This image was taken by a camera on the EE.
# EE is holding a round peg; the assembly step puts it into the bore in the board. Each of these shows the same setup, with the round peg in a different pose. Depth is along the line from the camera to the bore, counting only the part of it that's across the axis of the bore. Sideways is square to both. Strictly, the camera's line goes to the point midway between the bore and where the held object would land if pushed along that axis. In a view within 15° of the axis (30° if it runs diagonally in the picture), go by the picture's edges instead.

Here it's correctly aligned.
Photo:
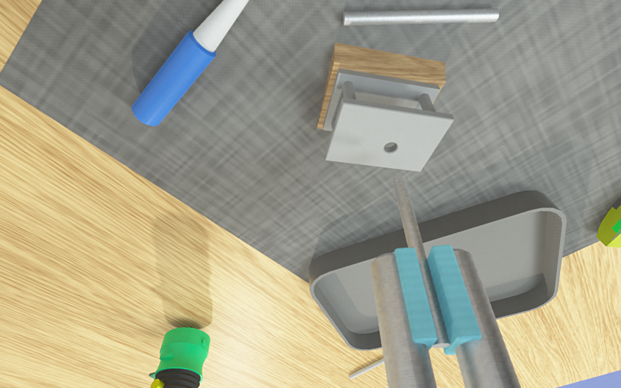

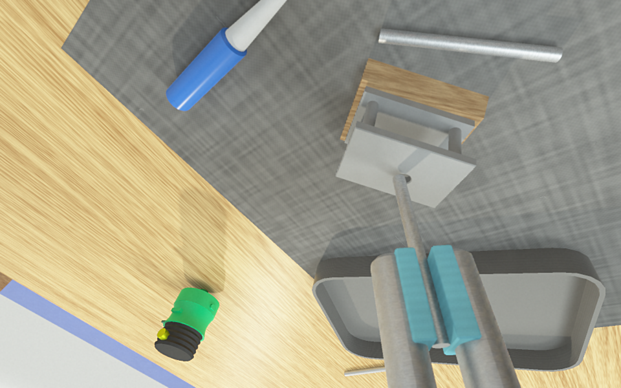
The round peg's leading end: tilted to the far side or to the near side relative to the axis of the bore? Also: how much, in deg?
1.9 degrees to the far side
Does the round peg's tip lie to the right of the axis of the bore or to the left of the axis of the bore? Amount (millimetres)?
2.0 mm left
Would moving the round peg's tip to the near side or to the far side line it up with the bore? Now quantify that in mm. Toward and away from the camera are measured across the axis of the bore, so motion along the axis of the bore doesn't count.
3.1 mm to the far side

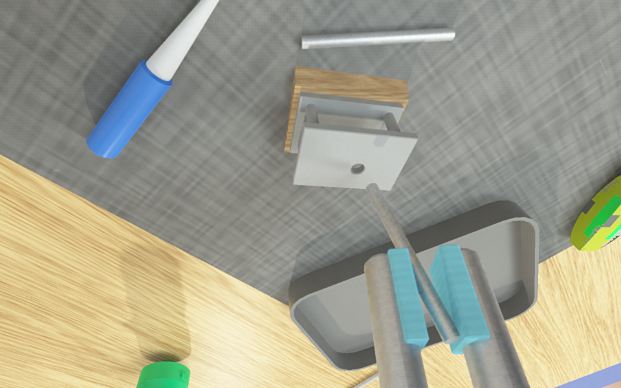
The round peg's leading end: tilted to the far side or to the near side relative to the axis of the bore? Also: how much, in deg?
1.5 degrees to the far side
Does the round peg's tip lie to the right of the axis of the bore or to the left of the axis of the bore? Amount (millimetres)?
3.6 mm right
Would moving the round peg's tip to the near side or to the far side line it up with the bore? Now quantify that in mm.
1.4 mm to the near side

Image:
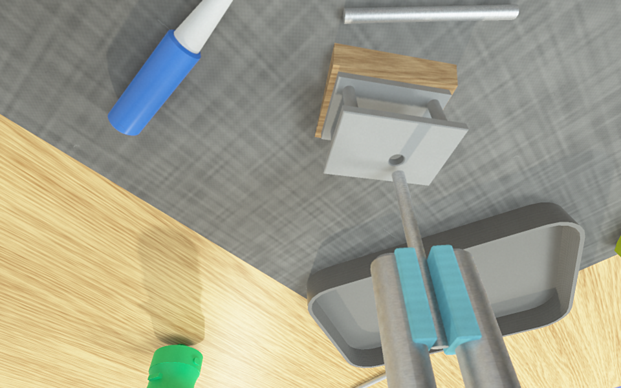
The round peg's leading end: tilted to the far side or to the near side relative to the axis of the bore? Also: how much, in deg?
4.5 degrees to the near side
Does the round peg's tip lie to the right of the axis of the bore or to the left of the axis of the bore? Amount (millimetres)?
0.8 mm left
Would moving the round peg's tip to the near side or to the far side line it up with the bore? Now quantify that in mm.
4.5 mm to the near side

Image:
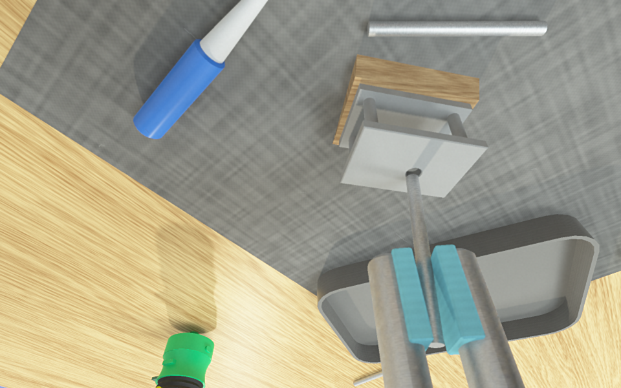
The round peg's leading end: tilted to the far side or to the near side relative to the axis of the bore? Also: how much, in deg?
3.1 degrees to the far side
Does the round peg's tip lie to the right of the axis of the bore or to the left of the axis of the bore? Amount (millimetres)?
1.0 mm left
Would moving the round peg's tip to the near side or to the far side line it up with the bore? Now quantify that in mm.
2.4 mm to the near side

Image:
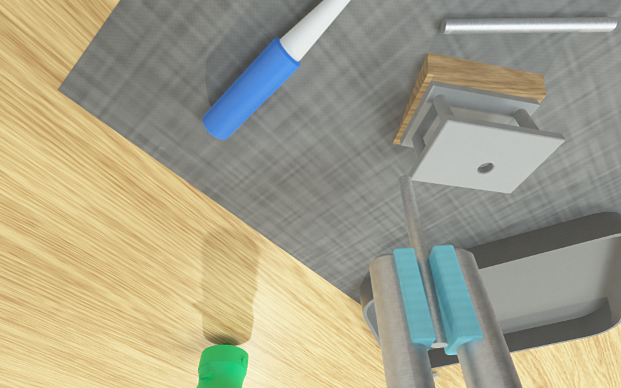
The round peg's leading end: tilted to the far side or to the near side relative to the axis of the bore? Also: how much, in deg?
1.1 degrees to the far side
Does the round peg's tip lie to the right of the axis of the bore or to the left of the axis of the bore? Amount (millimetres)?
30.5 mm left

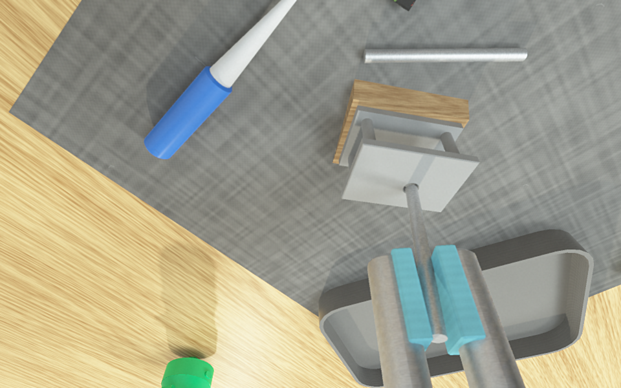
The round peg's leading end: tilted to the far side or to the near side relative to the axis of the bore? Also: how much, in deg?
9.0 degrees to the far side
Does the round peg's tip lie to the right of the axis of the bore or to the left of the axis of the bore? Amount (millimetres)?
0.1 mm right
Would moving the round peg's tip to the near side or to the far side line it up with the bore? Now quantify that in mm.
0.0 mm

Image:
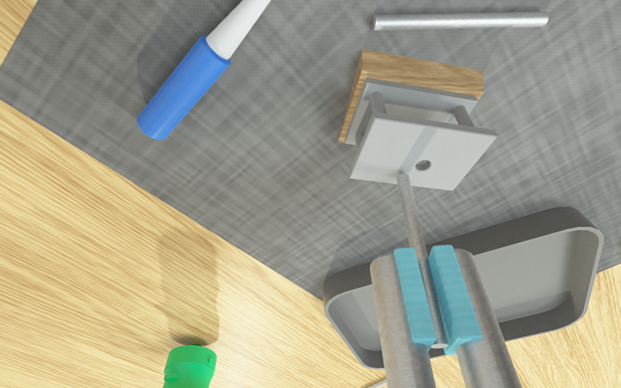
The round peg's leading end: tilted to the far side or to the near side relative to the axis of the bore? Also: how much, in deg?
0.0 degrees
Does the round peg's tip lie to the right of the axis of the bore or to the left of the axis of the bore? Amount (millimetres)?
8.9 mm left
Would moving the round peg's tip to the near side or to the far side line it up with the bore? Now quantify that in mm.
1.3 mm to the near side
